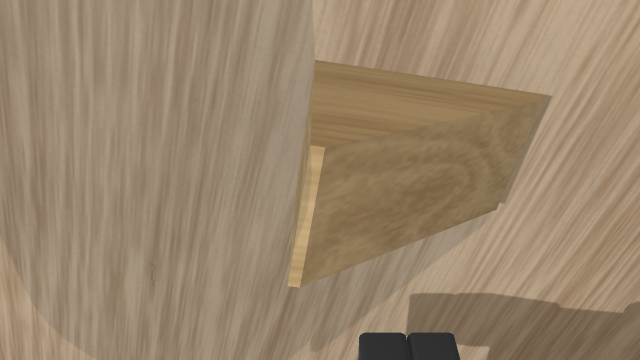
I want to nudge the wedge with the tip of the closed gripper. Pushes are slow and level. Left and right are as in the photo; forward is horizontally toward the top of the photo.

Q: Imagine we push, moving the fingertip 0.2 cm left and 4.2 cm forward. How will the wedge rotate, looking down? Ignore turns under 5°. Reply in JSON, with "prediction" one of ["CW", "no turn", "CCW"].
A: {"prediction": "CCW"}

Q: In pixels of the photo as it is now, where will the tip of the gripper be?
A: [411, 215]

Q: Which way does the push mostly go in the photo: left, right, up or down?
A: up

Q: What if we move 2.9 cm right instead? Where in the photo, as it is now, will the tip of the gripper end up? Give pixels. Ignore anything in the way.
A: [524, 356]
